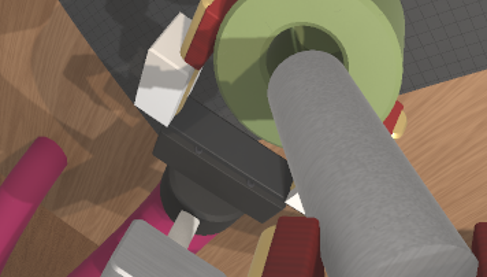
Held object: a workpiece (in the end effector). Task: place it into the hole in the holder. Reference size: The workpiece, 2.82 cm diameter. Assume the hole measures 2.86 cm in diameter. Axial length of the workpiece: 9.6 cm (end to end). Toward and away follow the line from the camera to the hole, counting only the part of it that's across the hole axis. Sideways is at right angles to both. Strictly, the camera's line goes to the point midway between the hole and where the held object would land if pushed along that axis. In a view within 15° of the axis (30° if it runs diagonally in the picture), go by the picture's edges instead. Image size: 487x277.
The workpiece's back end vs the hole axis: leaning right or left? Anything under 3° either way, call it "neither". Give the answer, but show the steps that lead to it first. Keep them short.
Leading end at [309, 90]
50 mm back along its center line: [348, 171]
If it were straight, that would be at [275, 175]
The difference has a component of 65.6 px right
At about 3.91 px/mm, that's 65.6 / 3.91 = 16.8 mm
Its back end leans asin(16.8 / 50) = 20° that way, so its leading end points left
Final answer: right
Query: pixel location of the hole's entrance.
[303, 65]
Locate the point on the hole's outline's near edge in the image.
[319, 31]
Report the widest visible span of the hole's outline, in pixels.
79 px
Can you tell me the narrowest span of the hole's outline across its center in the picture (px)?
73 px
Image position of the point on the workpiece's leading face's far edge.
[295, 126]
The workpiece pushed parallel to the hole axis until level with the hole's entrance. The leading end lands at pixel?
[315, 74]
